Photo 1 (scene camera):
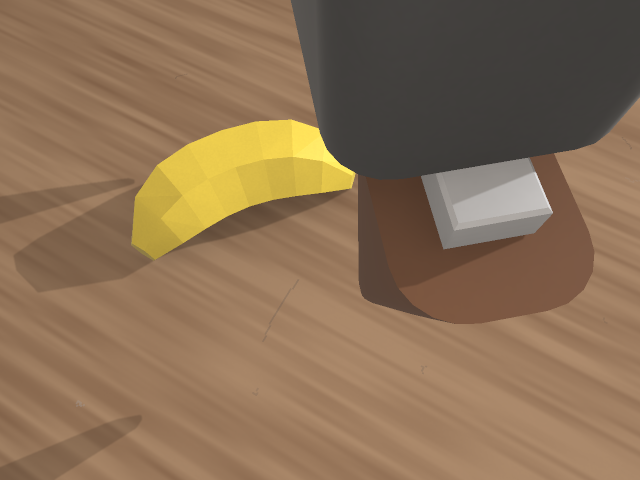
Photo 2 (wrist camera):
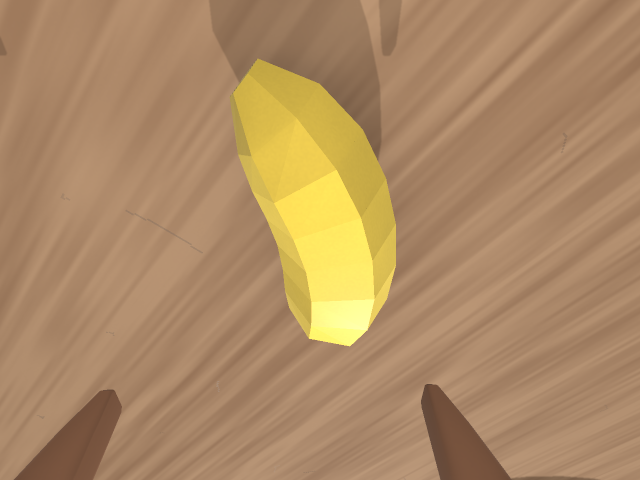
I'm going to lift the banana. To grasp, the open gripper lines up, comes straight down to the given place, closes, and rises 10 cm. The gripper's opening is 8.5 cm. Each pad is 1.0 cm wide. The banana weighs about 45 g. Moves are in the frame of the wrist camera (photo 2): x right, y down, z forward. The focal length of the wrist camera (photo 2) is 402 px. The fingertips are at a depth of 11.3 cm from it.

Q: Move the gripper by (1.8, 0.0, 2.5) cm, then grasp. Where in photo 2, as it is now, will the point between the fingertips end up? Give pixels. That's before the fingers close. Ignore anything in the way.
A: (333, 367)

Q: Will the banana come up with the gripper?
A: No.

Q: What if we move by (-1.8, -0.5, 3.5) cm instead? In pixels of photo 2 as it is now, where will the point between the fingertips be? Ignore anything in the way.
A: (235, 346)
